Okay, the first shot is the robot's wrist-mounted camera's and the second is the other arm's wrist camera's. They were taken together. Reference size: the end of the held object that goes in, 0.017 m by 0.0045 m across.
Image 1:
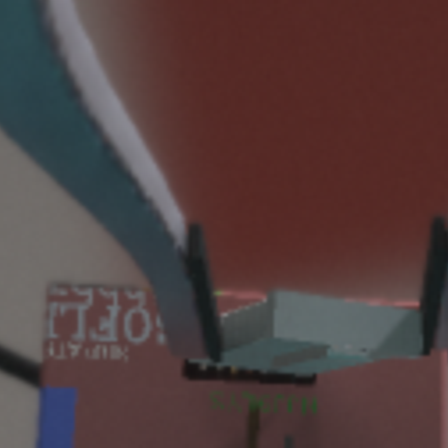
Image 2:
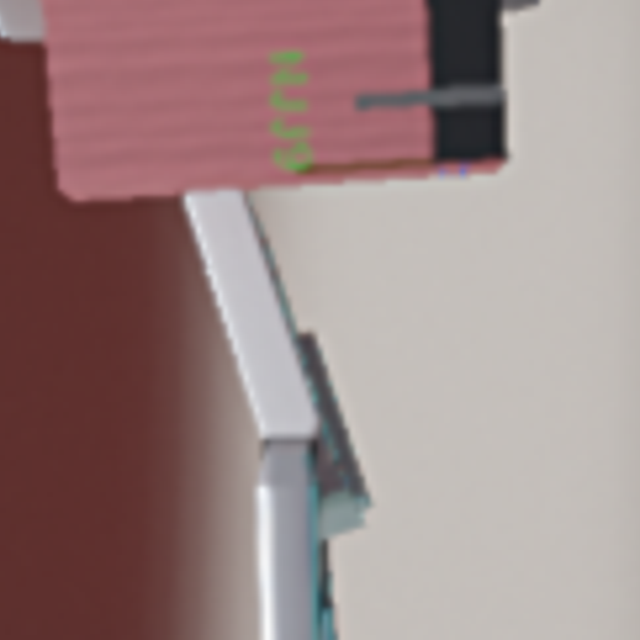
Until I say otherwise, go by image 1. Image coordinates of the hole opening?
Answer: (249, 364)

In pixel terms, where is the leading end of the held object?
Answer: (249, 351)

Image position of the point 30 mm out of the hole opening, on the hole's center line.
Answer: (251, 251)

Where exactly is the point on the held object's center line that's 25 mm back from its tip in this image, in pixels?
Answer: (346, 325)

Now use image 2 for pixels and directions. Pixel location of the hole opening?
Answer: (223, 164)

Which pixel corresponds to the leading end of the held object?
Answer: (228, 218)

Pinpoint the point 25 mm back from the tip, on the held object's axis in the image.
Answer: (323, 505)

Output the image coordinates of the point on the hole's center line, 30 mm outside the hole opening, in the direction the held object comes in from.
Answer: (249, 522)

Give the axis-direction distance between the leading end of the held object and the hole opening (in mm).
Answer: 4 mm

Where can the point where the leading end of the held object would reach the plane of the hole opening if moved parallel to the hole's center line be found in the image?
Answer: (224, 164)

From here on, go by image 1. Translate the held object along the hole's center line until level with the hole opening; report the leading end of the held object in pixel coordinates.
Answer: (249, 365)

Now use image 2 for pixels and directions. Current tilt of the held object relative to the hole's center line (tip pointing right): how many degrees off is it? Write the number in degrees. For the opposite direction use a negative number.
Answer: -13

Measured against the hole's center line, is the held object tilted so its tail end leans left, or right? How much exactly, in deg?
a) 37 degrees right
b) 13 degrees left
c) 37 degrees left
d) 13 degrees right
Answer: d

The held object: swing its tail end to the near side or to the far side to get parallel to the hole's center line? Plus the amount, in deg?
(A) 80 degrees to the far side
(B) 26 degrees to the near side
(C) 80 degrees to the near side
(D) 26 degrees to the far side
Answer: D

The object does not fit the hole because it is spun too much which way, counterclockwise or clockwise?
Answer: counterclockwise

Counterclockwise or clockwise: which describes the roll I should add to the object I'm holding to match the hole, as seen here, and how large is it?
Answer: Clockwise, 3°.

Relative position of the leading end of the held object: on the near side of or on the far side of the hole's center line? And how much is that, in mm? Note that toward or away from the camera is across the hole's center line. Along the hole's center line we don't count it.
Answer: 0 mm

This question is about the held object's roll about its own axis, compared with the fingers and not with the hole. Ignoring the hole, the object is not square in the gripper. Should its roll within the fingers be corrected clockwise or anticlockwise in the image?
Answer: Anticlockwise

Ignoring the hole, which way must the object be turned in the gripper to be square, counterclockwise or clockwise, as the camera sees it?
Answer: It must be turned counterclockwise in the gripper.

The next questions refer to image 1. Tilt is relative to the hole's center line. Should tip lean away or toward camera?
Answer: toward

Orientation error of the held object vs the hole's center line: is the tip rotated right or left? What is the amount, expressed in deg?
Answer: left, 25 degrees

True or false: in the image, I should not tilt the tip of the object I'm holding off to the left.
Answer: True
